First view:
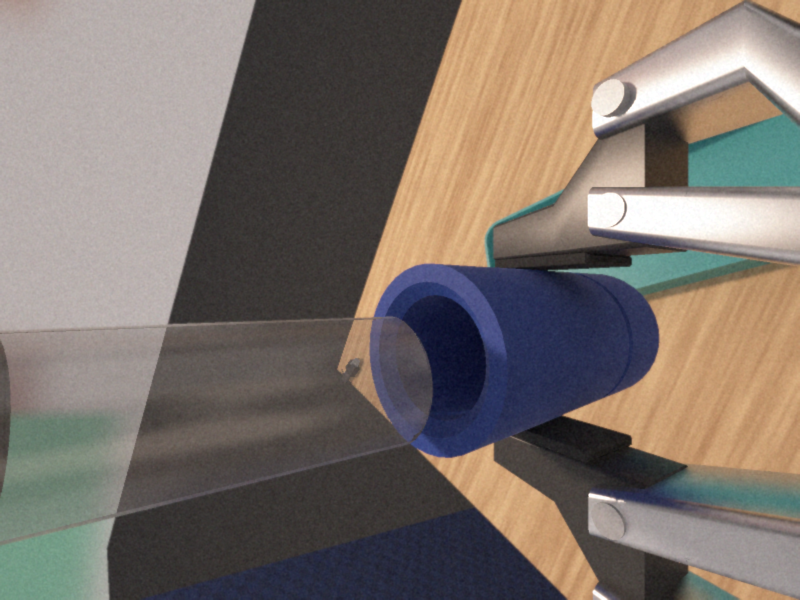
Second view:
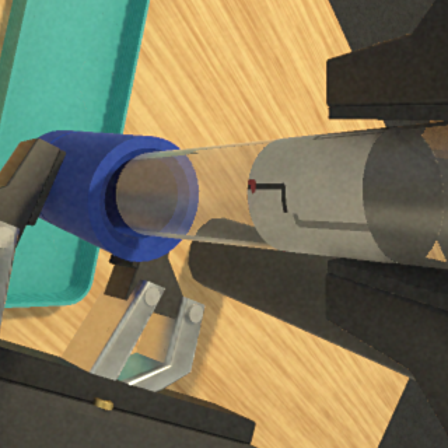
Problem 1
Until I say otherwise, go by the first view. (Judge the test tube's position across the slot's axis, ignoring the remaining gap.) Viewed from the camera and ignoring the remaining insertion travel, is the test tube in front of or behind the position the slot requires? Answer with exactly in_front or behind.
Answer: behind
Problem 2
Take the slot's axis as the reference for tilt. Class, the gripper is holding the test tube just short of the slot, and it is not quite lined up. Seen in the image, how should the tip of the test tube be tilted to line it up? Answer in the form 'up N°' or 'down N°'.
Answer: up 2°
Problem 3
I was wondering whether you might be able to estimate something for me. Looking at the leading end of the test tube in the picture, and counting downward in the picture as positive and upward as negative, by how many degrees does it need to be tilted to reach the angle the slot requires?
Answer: -2°
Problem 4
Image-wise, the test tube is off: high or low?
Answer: Low
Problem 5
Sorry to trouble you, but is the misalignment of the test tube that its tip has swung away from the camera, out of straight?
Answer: No
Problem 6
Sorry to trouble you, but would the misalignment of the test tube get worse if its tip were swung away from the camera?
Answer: No
